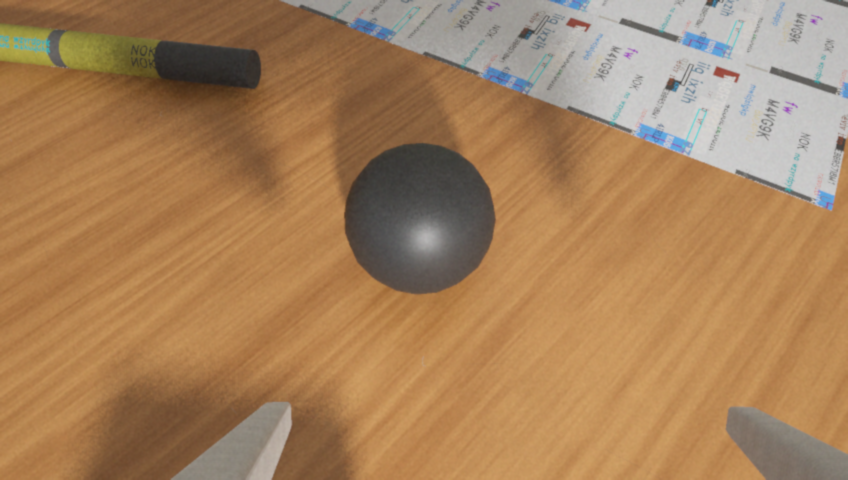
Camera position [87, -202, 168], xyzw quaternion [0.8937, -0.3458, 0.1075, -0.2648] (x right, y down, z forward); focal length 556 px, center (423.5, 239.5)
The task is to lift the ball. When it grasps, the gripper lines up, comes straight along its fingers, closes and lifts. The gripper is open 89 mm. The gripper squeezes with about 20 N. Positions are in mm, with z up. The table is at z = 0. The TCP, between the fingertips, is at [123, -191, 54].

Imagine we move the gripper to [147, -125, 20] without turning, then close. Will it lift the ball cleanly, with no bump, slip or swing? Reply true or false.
true

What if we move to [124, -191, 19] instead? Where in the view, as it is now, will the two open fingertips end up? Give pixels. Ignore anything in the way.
[321, 449] and [667, 453]

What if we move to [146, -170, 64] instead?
[316, 256] and [721, 261]
